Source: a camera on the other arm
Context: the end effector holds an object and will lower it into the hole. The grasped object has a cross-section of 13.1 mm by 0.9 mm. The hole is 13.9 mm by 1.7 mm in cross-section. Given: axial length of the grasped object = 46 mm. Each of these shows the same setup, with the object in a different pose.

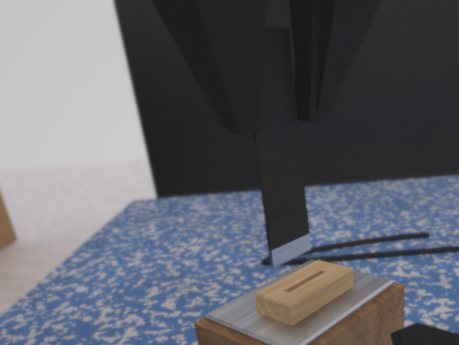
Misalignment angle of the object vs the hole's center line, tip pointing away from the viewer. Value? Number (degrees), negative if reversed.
-2
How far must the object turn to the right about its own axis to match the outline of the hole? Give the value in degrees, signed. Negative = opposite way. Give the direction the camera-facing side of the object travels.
-2
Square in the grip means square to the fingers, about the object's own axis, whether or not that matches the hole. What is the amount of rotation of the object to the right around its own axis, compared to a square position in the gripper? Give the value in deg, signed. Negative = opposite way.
+4
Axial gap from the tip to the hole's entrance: 8.1 mm

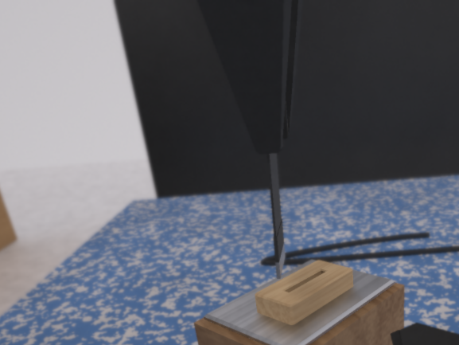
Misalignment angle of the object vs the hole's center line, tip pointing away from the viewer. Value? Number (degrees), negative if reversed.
+1
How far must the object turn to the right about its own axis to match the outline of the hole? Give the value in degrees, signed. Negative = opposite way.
-38
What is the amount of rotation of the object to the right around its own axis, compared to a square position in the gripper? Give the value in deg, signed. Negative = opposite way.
0
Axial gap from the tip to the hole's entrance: 3.9 mm
